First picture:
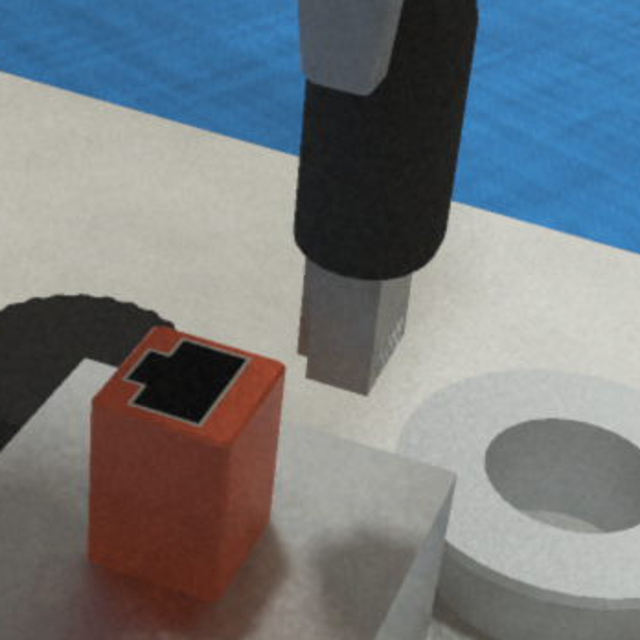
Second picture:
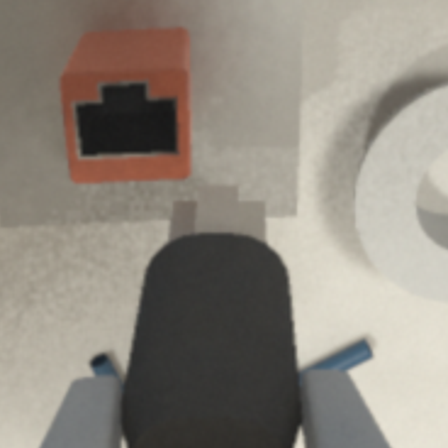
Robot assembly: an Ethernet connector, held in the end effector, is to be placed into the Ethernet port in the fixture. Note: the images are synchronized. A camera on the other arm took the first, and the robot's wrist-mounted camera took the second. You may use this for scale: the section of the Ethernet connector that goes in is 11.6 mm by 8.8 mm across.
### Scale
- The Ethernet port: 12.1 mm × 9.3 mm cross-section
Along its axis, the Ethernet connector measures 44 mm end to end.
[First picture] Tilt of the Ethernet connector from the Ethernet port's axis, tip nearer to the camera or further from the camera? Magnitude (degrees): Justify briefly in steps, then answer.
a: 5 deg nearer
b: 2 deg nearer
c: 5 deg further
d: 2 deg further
Tip at (355, 357)
30 mm back along its center line: (386, 98)
If it were straight, that would be at (391, 92)
The difference has a component of 6.4 px nearer to the camera
At about 4.82 px/mm, that's 6.4 / 4.82 = 1.3 mm
Its rear end leans asin(1.3 / 30) = 2° that way, so its tip points further from the camera
Final answer: d
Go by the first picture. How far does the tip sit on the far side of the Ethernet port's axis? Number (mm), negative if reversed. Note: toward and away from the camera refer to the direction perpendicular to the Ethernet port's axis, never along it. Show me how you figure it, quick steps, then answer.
The first picture: tip at (355, 357), Ethernet port at (190, 381)
The second picture: tip at (219, 222), Ethernet port at (126, 128)
Let g be the gap along the axis, d the offset away from the first picture's camera, and s the offset to the right in the first picture
s ≈ 16.2 mm
In the first picture it looks 3.5 mm out along the axis: 0.81 g + 0.59 d - 0.04 s = 3.5
In the second picture it looks 14.3 mm across the axis (right is positive): 0.83 d + 0.55 s = 14.3
Solving: g = 0.4 mm, d = 6.5 mm
Final answer: 6.5
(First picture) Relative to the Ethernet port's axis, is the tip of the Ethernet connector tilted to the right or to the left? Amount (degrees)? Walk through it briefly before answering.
Tip at (355, 357)
30 mm back along its center line: (386, 98)
If it were straight, that would be at (391, 92)
The difference has a component of 5.3 px to the left
At about 10.94 px/mm, that's 5.3 / 10.94 = 0.5 mm
Its rear end leans asin(0.5 / 30) = 1° that way, so its tip points to the right
Final answer: Right, 1 deg
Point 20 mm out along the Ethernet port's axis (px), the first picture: (202, 206)
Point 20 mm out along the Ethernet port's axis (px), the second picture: (111, 199)
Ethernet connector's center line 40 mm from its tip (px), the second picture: (210, 434)
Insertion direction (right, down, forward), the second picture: [-0.02, -0.61, 0.79]
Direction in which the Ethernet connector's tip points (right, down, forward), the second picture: [0.03, -0.61, 0.79]
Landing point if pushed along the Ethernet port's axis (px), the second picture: (219, 220)
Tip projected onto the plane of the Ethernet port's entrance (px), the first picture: (355, 360)
